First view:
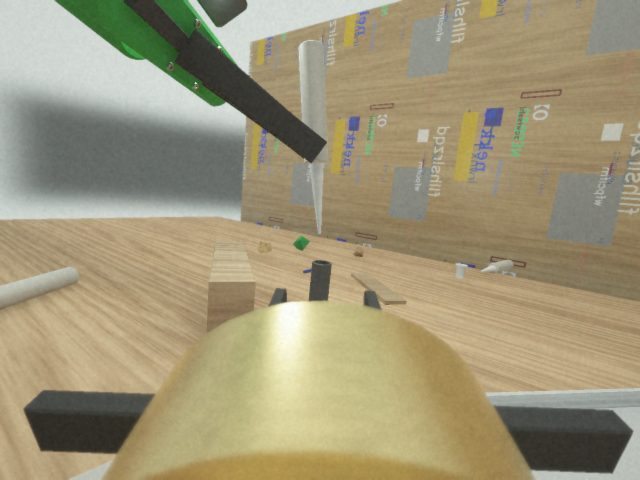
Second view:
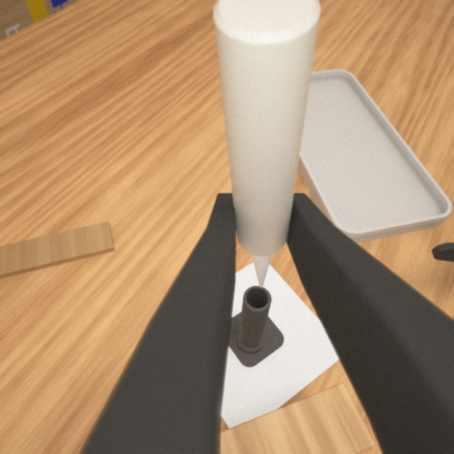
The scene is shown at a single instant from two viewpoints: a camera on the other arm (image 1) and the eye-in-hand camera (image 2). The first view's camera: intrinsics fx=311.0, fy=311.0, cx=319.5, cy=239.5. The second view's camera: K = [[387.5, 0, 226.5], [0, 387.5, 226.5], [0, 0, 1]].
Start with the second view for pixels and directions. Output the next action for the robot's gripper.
Tilt the gripped nozzle's top 3° right and 9° away from the camera, pivoting on its bottom. Move the gripped nozzle 0.7 mm left and 3.6 mm away from the camera. Then guide it straight in.
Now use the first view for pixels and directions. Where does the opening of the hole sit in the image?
(322, 262)
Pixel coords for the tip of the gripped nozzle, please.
(319, 234)
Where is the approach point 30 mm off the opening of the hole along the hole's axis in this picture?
(326, 219)
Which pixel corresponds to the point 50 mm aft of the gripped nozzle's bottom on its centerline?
(316, 159)
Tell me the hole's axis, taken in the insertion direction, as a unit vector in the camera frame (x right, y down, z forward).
[-0.10, 0.98, 0.16]
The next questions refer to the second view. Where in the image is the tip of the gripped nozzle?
(261, 285)
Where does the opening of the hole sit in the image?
(257, 298)
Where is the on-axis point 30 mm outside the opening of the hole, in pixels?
(263, 265)
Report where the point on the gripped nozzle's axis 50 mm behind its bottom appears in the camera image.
(262, 230)
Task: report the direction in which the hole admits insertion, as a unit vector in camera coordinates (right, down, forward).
[-0.02, 0.60, 0.80]
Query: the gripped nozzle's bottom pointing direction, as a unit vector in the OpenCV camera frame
[0.07, 0.48, 0.88]
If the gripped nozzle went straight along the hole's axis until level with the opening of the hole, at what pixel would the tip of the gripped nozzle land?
(257, 305)
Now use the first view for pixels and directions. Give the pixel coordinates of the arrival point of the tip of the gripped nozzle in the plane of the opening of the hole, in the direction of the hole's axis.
(316, 261)
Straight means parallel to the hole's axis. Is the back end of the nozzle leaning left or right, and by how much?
Left, 8°
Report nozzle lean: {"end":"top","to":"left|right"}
{"end":"top","to":"left"}
